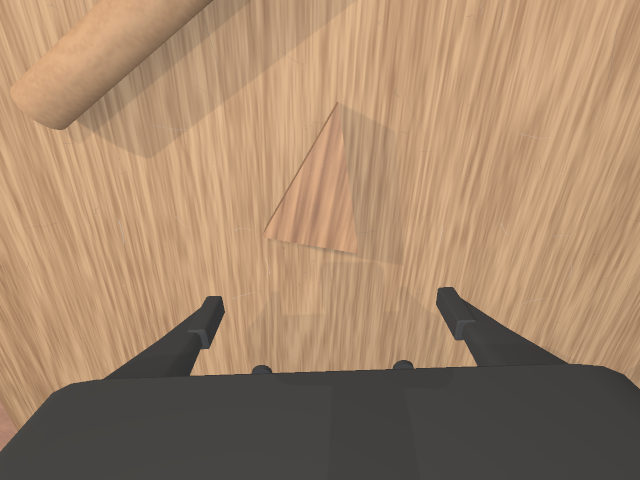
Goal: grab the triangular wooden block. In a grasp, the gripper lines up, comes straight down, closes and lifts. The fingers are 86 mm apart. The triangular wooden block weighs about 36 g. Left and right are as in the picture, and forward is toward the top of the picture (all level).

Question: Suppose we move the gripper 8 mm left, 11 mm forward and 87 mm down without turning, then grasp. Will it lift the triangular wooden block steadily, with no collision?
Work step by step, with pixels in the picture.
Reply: Open fingertips: [245, 208] and [381, 202]
Their height above the table: 24 mm
Way in: clear.
Between the pads: nothing. They close 4 mm short of it.
Answer: No
